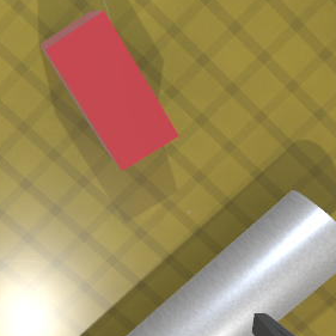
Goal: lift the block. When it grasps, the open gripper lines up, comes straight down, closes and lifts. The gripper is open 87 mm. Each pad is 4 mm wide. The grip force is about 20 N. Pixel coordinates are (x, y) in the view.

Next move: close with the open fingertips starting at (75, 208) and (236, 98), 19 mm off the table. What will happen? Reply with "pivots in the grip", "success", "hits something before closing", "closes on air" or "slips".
closes on air
